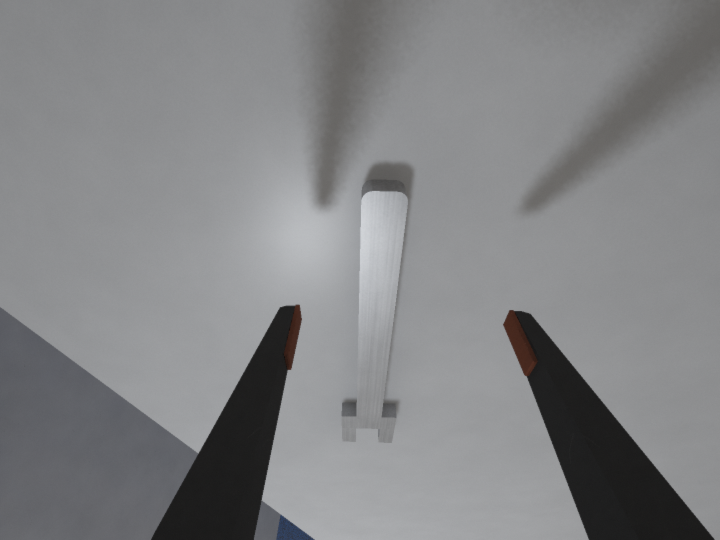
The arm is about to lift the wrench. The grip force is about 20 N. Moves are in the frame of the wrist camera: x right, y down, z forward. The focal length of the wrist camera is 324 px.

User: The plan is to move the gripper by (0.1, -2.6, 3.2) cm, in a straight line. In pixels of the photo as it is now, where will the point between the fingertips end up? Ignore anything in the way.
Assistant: (395, 245)

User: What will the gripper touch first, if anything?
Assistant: The table

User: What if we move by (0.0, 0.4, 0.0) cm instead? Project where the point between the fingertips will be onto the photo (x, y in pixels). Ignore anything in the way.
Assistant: (403, 325)

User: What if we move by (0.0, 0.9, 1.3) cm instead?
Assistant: (398, 333)
